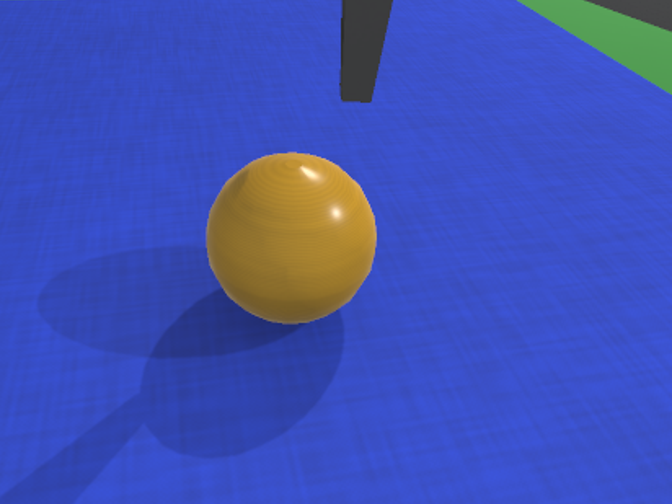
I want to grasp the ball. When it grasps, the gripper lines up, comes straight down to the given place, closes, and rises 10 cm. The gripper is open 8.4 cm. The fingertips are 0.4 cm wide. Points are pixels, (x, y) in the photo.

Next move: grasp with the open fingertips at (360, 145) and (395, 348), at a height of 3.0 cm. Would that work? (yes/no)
no
